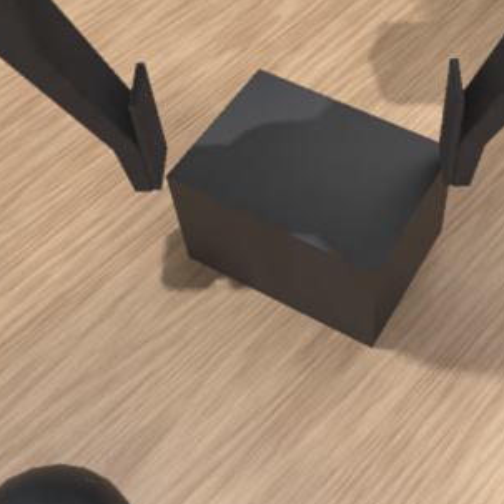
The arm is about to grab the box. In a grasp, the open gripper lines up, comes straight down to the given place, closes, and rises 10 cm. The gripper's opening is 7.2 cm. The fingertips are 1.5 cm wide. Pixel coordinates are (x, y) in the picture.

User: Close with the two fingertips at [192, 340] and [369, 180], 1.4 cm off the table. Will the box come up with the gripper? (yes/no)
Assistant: no
